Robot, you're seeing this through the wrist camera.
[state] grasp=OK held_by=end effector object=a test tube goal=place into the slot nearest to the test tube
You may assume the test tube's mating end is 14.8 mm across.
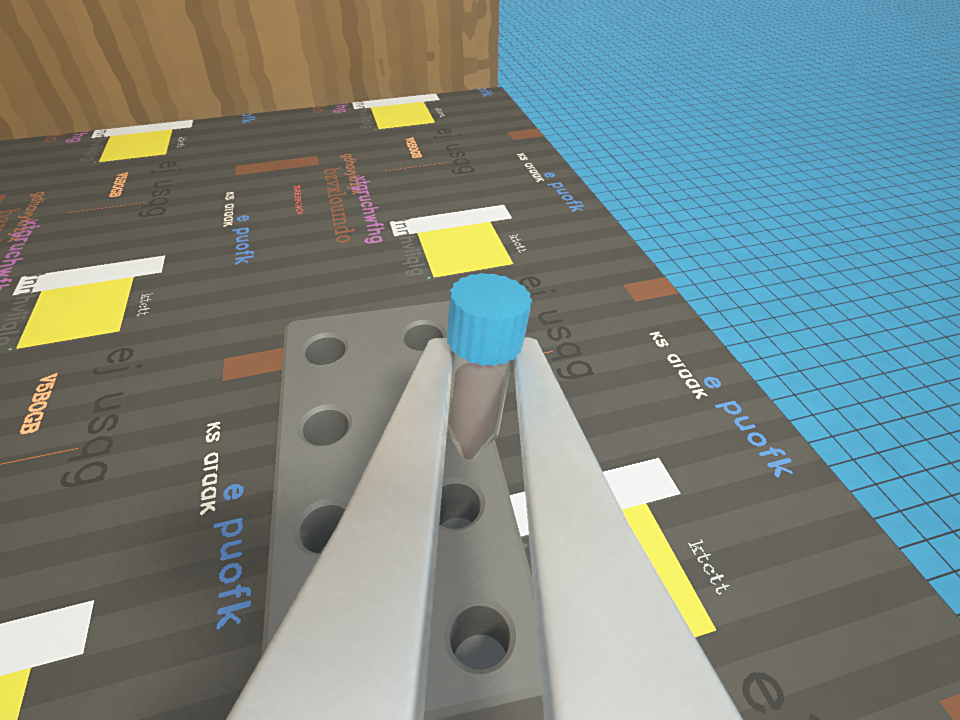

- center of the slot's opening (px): (455, 503)
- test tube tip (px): (468, 457)
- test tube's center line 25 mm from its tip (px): (477, 395)
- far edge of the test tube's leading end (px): (467, 452)
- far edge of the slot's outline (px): (454, 481)
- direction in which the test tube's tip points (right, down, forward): [-0.11, 0.76, 0.64]
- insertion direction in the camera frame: [0.01, 0.71, 0.71]
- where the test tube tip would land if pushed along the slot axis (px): (470, 510)
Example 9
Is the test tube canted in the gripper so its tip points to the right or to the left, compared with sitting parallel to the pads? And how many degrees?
6° left
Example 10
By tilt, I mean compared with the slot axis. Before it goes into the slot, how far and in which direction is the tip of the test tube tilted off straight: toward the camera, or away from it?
4° toward the camera
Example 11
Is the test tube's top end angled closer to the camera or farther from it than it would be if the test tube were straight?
It's angled farther from the camera.
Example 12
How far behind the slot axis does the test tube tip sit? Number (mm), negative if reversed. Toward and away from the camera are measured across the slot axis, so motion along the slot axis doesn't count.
-3.3
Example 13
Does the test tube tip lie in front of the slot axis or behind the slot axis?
in front
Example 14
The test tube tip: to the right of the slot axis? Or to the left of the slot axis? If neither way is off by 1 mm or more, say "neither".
right
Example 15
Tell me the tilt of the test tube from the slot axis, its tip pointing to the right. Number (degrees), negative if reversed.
-7
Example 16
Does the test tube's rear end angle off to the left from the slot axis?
no
